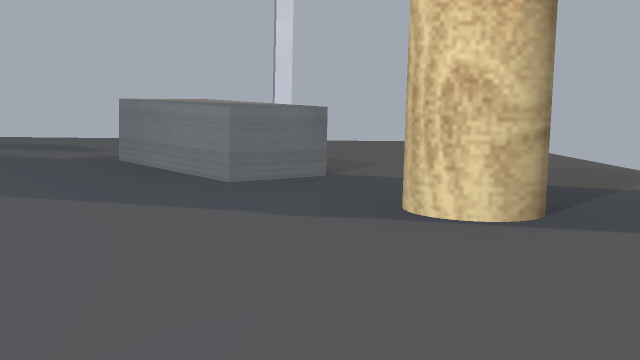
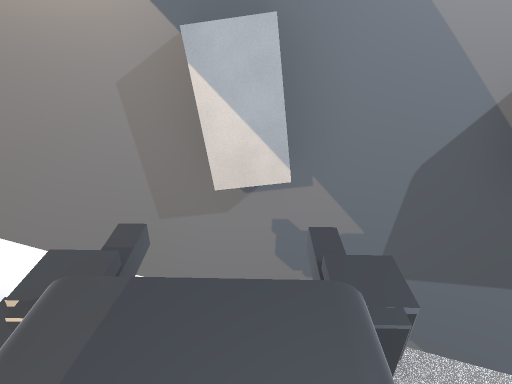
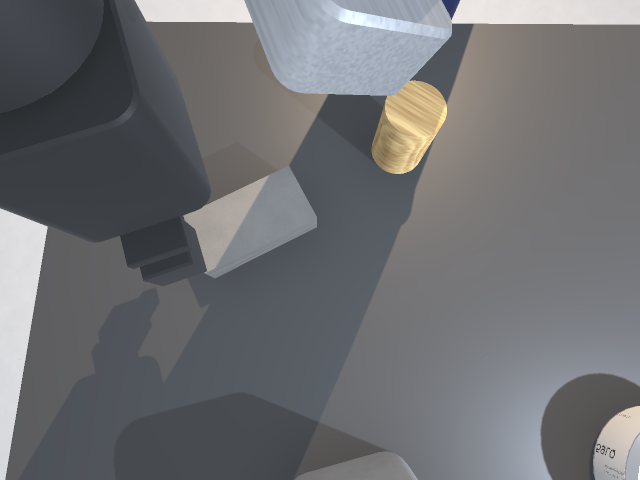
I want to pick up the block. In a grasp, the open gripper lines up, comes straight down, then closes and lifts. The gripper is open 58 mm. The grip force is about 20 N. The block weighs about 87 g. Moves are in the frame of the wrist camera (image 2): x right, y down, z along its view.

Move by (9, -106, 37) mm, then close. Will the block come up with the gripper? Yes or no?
No

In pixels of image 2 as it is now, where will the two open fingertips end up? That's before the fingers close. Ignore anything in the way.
(191, 2) and (312, 4)

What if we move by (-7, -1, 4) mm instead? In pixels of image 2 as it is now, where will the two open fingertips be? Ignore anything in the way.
(133, 229) and (287, 232)

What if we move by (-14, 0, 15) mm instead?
(127, 229) and (268, 231)

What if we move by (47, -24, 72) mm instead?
(269, 177) and (368, 178)
